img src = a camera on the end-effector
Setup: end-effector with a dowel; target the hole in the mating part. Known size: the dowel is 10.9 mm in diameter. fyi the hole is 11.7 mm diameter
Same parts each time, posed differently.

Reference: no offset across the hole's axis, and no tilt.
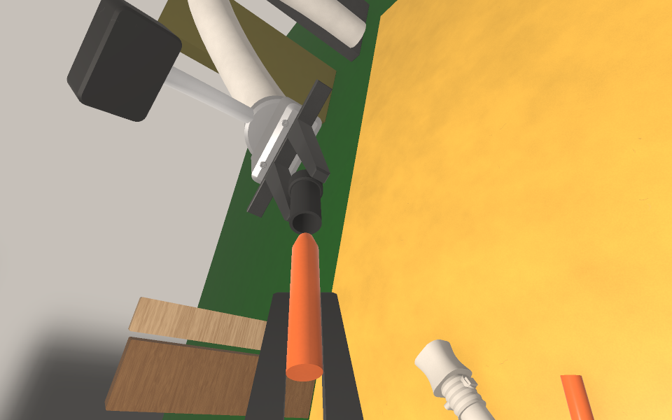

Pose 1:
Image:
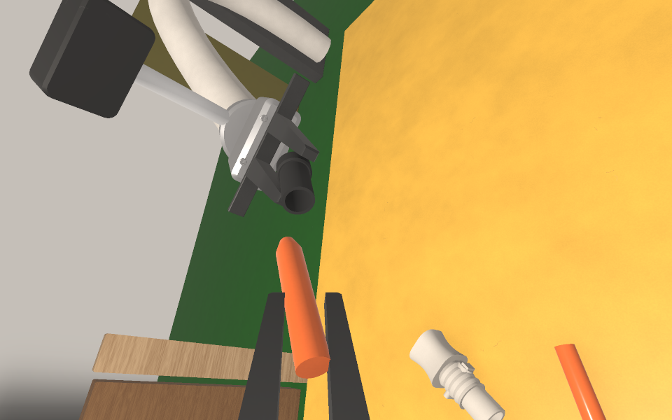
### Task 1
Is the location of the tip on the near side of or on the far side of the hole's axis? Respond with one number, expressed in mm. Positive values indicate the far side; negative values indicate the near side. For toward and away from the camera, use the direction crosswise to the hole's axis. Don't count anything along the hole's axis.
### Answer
12

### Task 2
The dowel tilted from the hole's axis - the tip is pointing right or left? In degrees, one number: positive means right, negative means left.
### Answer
-5

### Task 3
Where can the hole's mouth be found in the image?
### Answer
(298, 201)

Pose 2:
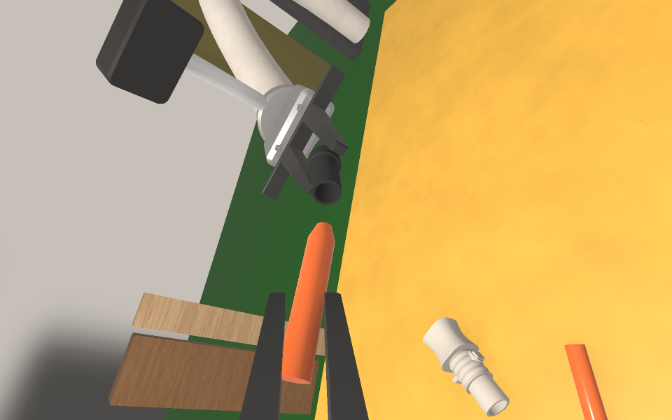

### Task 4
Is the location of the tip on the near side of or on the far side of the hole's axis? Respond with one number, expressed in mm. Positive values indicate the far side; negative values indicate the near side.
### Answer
-3

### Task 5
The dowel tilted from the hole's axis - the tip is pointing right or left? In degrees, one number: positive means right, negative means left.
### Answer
13

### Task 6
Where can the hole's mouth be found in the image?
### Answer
(326, 192)

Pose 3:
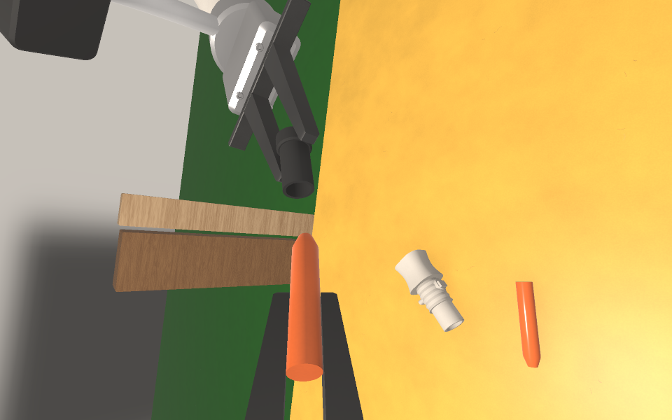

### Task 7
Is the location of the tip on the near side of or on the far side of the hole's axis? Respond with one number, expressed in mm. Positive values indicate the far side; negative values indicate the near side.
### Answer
2

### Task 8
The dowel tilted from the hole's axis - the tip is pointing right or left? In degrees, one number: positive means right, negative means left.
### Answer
5

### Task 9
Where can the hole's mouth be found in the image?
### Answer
(298, 190)

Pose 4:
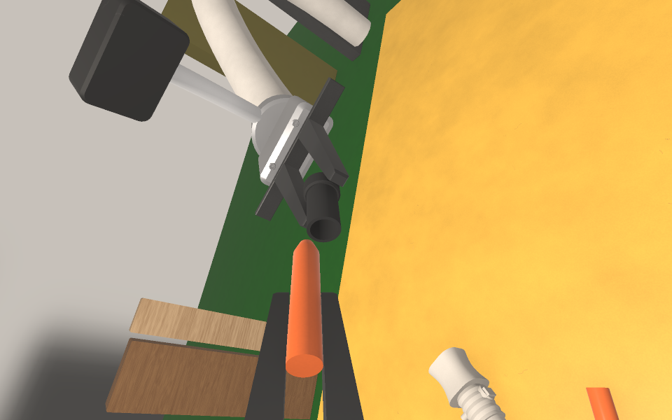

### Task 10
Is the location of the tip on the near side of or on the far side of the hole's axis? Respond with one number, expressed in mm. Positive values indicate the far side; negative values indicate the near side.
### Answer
8

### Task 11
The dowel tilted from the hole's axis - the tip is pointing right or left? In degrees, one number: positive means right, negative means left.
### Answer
0

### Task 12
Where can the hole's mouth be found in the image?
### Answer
(324, 229)

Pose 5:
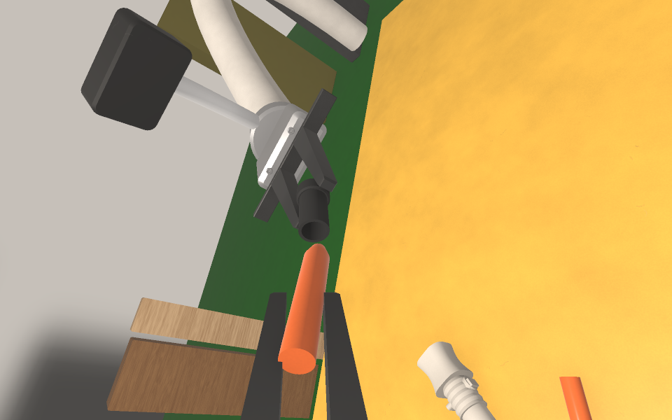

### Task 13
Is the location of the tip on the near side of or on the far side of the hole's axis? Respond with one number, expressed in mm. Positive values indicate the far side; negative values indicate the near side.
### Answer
0

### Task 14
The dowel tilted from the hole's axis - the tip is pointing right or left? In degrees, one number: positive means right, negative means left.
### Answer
7

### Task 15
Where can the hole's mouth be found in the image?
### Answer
(314, 231)

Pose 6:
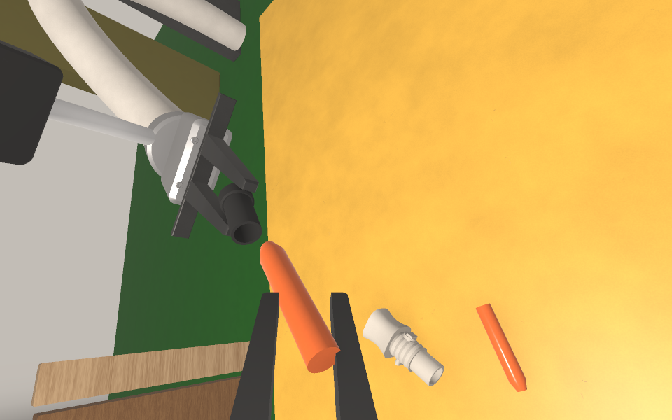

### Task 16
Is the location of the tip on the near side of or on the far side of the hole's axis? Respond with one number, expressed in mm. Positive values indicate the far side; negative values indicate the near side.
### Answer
-7

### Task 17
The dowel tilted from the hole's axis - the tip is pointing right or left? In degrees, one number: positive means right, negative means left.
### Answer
-4

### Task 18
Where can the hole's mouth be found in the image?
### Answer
(246, 233)

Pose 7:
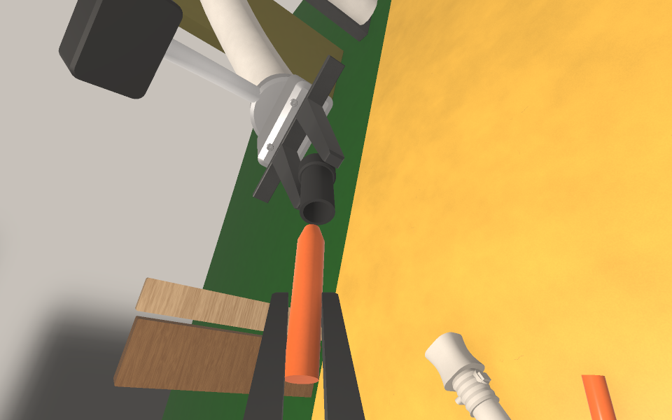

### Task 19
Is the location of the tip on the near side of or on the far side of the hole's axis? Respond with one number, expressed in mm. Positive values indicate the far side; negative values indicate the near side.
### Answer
6

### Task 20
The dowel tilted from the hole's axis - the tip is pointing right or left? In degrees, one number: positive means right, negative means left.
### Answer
3

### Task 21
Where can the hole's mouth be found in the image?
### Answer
(317, 212)
